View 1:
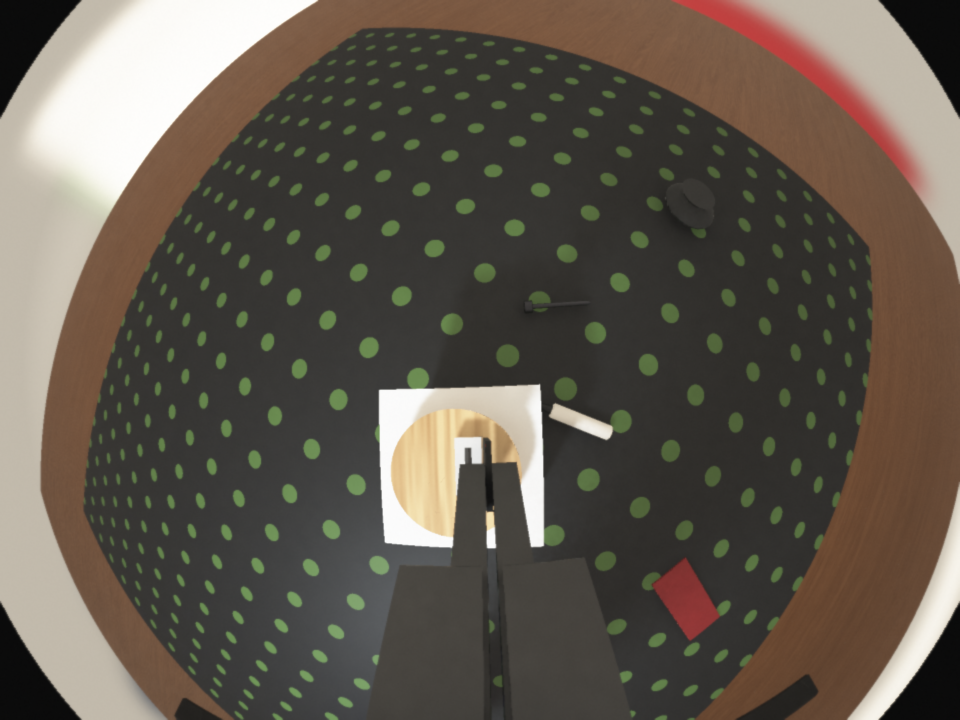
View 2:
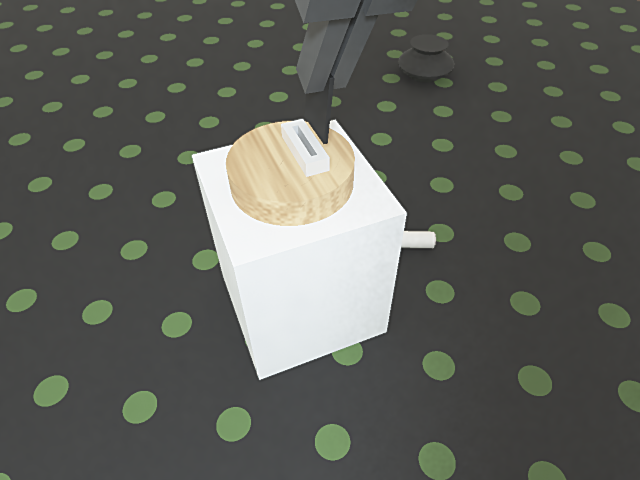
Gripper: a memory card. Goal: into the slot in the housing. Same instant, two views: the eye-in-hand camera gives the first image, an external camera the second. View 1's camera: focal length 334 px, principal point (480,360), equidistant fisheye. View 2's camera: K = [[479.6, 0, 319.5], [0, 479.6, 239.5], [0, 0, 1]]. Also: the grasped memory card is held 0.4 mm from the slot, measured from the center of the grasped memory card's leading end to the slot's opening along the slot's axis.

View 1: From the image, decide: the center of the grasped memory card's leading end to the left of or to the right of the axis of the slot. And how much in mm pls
7 mm right

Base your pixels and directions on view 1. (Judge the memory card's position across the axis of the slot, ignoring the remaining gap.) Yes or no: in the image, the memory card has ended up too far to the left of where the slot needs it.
No

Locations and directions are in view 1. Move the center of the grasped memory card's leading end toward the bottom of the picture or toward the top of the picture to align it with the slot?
down

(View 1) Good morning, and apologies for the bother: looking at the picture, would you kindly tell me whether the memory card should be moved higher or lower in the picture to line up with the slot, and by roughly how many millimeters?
Lower, by 5 mm

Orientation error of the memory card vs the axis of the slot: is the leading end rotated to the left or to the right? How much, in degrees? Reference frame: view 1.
6° left

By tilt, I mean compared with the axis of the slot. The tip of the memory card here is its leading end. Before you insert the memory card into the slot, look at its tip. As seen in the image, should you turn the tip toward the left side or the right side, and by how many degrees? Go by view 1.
The right side, 6 degrees

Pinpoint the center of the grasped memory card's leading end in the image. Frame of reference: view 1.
(486,465)

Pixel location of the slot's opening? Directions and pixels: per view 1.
(468,476)

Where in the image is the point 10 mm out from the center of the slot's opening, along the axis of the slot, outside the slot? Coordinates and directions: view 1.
(465,480)

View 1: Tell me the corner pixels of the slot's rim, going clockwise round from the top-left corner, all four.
(464,447), (471,447), (473,504), (466,504)

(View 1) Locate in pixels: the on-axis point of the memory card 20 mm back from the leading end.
(487,472)

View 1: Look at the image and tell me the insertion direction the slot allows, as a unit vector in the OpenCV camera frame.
[0.09, 0.18, 0.98]

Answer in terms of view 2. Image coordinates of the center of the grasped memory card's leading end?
(315,130)

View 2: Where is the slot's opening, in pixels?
(304,140)

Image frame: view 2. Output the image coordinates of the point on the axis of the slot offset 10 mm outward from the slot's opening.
(303,121)

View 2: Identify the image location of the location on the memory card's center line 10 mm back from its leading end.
(317,111)

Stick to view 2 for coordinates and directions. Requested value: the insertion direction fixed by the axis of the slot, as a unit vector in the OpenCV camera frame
[0.01, 0.67, 0.74]

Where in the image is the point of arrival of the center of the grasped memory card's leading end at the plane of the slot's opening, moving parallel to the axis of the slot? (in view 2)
(315,131)

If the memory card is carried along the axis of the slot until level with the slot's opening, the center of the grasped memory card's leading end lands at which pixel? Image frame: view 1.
(486,465)

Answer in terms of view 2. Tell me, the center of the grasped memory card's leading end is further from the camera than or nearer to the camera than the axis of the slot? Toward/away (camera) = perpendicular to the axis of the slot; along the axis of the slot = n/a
further
